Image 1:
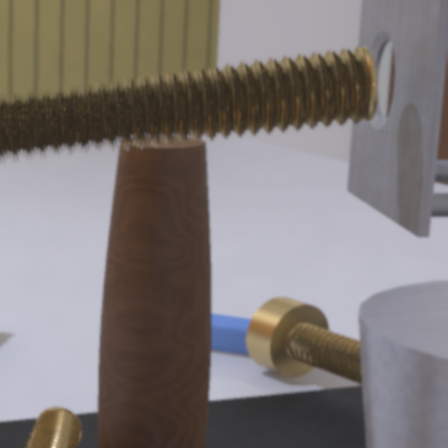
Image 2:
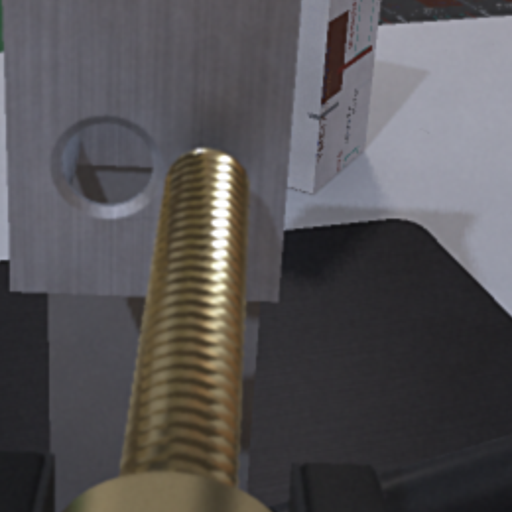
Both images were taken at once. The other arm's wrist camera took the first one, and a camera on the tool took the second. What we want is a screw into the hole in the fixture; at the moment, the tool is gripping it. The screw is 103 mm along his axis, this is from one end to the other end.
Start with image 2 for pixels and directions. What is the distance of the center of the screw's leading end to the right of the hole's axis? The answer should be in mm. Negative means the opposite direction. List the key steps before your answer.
Leading end at (207, 183), hole at (106, 168)
Gap along the axis ≈ 7.5 mm
Pushed straight in, it lands at (207, 166)
Its miss has a component of 100.0 px to the right
Scale that way ≈ 5.3 px/mm
Offset = 100.0 / 5.3 = 18.9 mm
Final answer: 18.9

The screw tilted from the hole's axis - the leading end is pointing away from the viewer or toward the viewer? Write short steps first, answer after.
Leading end at (207, 183)
50 mm back along its center line: (190, 361)
If it were straight, that would be at (204, 330)
The difference has a component of 33.4 px away from the viewer
At about 5.76 px/mm, that's 33.4 / 5.76 = 5.8 mm
Its rear end leans asin(5.8 / 50) = 7° that way, so its leading end points toward the viewer
Final answer: toward

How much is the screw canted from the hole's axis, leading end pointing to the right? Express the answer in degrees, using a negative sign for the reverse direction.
2

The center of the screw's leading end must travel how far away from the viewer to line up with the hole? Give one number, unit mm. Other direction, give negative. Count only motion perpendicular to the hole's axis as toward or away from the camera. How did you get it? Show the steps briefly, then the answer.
Image 2: leading end at (207, 183), hole at (106, 168)
Image 1: leading end at (369, 84), hole at (379, 80)
Let g be the gap along the axis, d the offset away from image 2's camera, and s the offset to the right in image 2
s ≈ 18.9 mm
In image 2 it looks -0.7 mm out along the axis: 0.43 g + 0.9 d - 0.09 s = -0.7
In image 1 it looks 1.9 mm out along the axis: 0.96 g + 0.05 d - 0.27 s = 1.9
Solving: g = 7.4 mm, d = -2.4 mm
Final answer: 2.4
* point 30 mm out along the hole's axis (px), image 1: (239, 82)
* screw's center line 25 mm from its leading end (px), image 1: (244, 99)
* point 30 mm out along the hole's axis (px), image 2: (92, 243)
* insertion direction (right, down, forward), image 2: [0.00, -0.41, 0.91]
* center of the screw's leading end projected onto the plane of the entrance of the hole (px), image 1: (407, 83)
